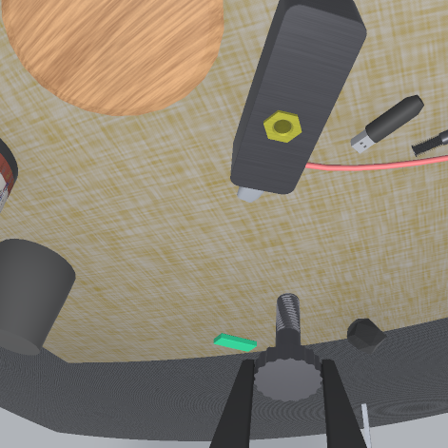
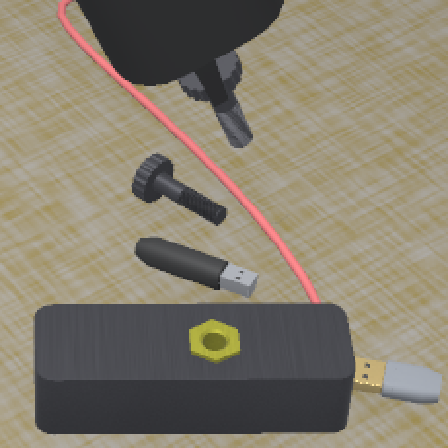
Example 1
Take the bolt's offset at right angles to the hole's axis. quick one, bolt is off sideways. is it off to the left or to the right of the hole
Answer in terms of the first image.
to the left
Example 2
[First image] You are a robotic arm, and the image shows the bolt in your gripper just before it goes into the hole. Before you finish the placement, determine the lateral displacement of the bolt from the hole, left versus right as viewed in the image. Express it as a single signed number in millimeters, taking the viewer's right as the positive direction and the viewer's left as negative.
-0.8 mm
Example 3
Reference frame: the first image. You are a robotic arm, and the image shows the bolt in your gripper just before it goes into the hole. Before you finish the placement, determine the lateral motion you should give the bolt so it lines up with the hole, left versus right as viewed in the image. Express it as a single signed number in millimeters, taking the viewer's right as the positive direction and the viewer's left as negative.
+0.8 mm
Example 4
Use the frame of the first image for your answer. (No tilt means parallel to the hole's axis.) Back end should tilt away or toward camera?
away
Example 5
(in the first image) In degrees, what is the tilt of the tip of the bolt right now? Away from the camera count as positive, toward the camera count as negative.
+23°
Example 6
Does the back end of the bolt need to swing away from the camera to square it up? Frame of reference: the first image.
Yes
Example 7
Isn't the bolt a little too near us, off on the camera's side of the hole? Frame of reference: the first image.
No
